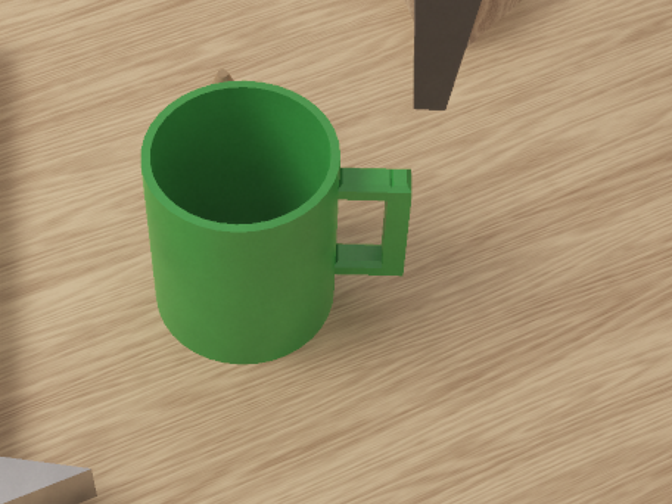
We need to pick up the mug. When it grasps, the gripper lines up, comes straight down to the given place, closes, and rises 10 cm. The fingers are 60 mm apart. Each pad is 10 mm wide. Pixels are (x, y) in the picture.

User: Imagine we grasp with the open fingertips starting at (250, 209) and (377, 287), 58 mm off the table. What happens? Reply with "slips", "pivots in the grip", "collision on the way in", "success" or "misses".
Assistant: success
